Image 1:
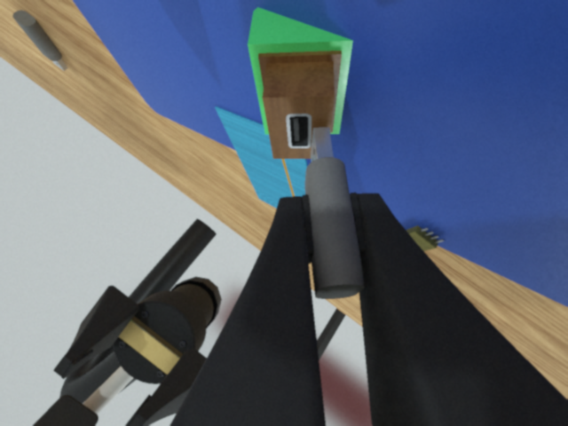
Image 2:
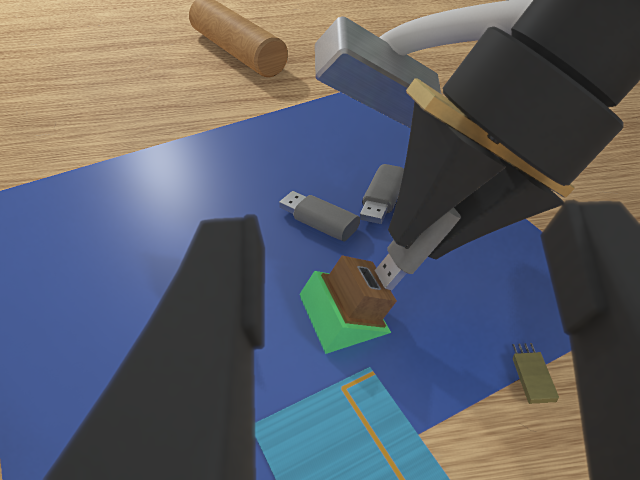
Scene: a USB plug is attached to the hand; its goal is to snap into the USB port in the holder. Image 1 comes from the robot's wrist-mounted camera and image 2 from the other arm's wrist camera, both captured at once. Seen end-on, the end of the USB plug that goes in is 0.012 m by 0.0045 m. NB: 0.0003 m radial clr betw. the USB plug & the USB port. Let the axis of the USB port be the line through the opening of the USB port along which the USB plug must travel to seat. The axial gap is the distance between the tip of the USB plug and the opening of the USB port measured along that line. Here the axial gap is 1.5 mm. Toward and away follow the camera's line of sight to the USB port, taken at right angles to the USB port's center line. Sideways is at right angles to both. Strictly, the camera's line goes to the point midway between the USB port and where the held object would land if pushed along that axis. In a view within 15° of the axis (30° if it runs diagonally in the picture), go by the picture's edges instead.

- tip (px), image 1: (319, 141)
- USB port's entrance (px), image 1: (299, 132)
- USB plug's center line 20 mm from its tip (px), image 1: (326, 200)
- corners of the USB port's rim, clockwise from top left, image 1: (289, 116), (308, 116), (308, 146), (291, 146)
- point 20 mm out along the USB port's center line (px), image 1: (296, 191)
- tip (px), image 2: (382, 280)
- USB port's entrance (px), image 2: (368, 277)
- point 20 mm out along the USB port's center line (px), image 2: (393, 243)
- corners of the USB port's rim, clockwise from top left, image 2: (358, 267), (367, 269), (379, 288), (370, 287)
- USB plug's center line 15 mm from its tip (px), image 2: (403, 255)
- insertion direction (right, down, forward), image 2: [-0.48, 0.75, 0.46]
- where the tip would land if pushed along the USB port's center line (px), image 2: (381, 283)
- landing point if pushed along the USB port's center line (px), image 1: (319, 137)
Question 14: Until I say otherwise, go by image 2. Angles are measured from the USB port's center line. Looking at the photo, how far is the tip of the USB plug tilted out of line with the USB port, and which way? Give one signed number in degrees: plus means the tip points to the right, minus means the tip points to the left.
-4°
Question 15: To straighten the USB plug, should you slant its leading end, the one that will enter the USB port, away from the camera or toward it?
away
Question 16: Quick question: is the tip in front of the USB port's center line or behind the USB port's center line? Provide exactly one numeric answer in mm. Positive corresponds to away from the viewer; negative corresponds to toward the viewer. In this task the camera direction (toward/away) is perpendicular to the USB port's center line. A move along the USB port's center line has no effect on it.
+2.8
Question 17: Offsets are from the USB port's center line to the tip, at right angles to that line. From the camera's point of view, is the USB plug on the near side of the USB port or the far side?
The far side.
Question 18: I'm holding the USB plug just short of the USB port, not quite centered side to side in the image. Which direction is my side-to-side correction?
Leftward.
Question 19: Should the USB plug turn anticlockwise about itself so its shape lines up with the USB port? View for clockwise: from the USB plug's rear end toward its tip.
yes
